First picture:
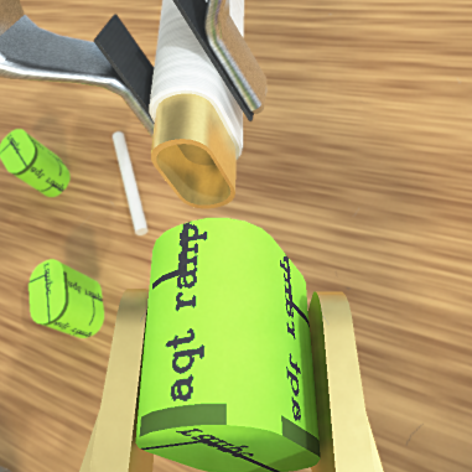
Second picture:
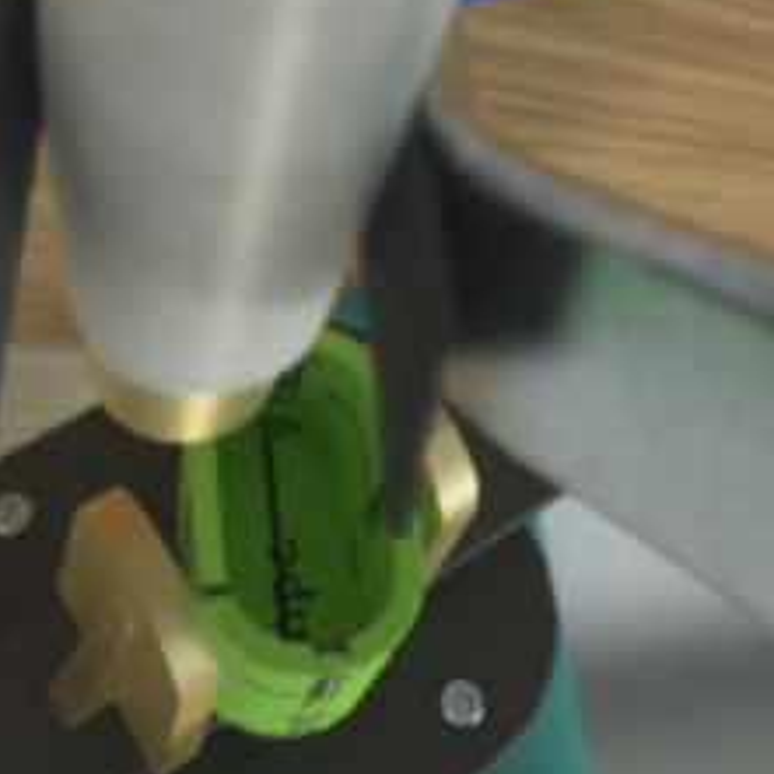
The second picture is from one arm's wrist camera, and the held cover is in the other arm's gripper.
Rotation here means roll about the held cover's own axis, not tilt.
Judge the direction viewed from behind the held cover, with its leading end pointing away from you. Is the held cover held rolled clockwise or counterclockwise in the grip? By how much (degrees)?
Counterclockwise, 27°
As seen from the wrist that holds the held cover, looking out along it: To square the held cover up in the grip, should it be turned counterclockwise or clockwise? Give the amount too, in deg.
Clockwise, 27°
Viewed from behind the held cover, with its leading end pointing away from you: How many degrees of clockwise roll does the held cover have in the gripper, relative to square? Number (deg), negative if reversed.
-27
